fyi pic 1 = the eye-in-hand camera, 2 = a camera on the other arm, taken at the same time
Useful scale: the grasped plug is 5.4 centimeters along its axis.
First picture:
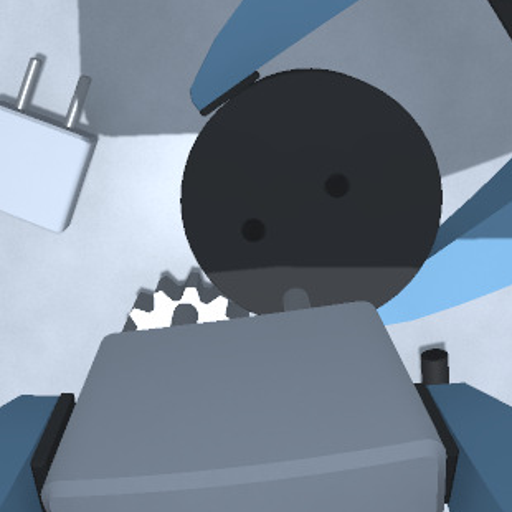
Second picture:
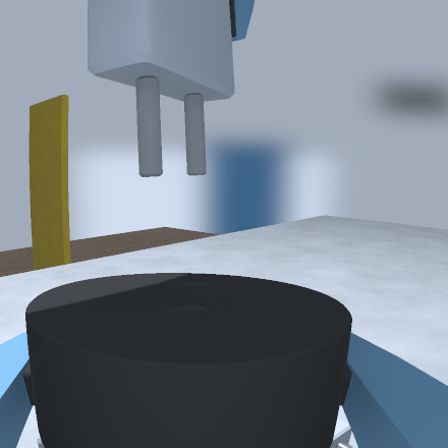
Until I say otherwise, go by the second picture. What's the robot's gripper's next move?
Tilt the grasped plug's rear end 4 degrees right and 4 degrees to the far side, pivoting on its leading end. Roll it 22 degrees counterclockwise, as seen from its rear end. Move the grasped plug 4.3 mm right and 14.4 mm to the near side. Then slide it straight in.
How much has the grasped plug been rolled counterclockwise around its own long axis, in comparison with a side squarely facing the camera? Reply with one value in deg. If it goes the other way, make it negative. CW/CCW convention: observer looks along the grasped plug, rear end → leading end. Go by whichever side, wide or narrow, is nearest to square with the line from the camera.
-29
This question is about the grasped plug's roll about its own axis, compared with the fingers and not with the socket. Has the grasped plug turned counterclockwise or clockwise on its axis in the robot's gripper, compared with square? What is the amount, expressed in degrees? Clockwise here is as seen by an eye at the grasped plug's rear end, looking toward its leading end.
6 degrees counterclockwise
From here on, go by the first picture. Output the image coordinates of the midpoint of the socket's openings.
[295, 209]
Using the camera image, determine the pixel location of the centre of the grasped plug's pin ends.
[240, 306]
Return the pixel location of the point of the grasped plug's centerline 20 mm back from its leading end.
[242, 362]
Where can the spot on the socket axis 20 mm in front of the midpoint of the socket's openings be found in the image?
[295, 238]
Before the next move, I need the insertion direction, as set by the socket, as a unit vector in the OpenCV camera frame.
[0.08, -0.28, 0.96]
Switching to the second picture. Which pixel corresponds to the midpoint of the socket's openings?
[196, 296]
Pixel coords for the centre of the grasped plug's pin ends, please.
[176, 175]
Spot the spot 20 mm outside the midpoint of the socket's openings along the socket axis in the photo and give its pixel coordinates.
[199, 179]
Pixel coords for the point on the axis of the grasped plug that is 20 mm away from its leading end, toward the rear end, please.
[172, 80]
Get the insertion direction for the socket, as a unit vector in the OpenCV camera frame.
[-0.02, 0.99, 0.10]
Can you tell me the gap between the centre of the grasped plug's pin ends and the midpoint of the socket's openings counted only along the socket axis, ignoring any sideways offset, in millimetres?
21.5
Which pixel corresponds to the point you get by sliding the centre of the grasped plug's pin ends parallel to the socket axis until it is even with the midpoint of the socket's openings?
[174, 279]
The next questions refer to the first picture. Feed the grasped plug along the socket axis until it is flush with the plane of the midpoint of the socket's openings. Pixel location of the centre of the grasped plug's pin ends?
[248, 264]
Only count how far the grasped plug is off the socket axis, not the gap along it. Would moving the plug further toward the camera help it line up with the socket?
Yes
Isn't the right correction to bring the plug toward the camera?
Yes
